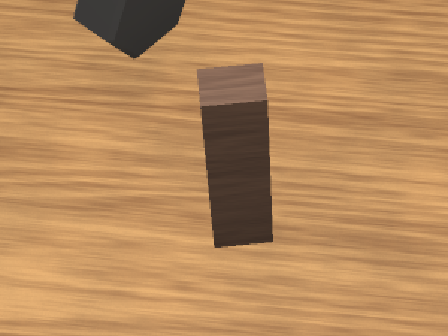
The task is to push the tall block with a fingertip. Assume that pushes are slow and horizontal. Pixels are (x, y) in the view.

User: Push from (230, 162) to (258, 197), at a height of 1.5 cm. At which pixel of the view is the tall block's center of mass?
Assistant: (237, 160)

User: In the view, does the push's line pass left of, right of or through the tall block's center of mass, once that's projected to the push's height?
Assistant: Right of it

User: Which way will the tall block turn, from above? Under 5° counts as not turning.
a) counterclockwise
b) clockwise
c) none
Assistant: b
